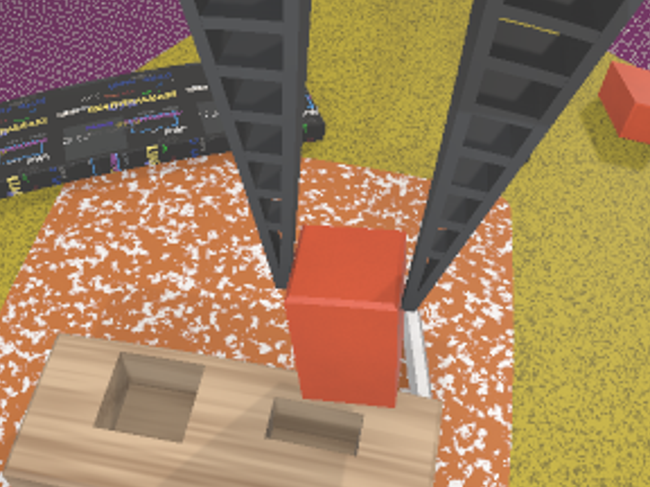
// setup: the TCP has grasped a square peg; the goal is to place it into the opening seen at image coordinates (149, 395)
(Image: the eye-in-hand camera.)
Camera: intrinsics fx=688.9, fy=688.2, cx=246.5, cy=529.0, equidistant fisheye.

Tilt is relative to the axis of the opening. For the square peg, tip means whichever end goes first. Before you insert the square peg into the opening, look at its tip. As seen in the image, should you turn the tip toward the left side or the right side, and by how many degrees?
The left side, 9 degrees

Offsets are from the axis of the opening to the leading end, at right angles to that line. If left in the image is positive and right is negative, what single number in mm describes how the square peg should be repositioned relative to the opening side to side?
+62.4 mm

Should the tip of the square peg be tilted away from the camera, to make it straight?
Yes
